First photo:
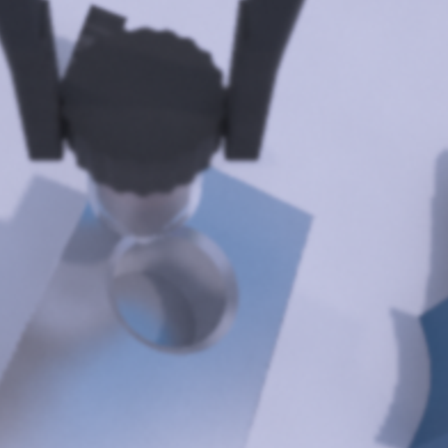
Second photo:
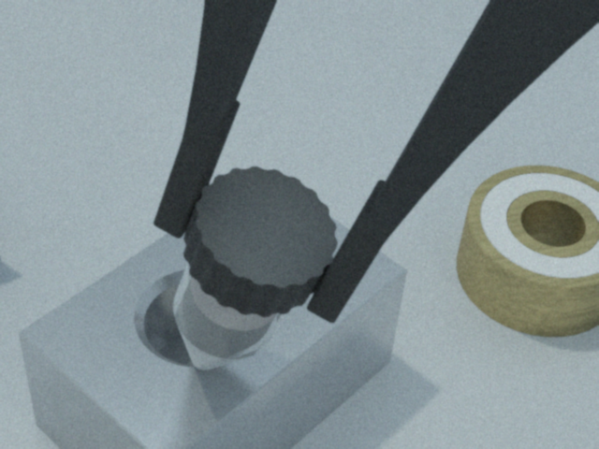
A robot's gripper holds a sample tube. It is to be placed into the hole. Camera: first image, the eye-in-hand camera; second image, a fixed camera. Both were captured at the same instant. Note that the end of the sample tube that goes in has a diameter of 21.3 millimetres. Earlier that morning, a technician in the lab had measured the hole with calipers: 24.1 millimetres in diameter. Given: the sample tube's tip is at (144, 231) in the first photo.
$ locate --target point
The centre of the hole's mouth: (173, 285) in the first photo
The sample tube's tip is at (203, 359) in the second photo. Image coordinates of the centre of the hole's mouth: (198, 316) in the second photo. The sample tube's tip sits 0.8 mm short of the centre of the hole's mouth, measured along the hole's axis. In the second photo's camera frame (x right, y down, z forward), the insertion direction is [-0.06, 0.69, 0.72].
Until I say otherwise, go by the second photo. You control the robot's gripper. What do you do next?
Swing the sample tube's top 14 deg left and 8 deg farther from the camera, pivoting on its bottom. Move the sample tube 1.0 mm left and 12.4 mm farther from the camera. Then guide it straight in.
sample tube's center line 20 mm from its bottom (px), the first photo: (144, 184)
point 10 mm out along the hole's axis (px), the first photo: (188, 266)
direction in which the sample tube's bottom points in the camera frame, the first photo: [0.00, 0.53, 0.85]
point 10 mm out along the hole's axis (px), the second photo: (197, 286)
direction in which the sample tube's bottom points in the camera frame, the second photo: [-0.30, 0.57, 0.76]
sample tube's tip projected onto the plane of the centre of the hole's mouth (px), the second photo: (203, 361)
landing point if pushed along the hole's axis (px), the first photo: (142, 233)
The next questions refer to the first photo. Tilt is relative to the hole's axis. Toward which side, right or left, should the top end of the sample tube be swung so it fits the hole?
right
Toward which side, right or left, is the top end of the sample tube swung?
left
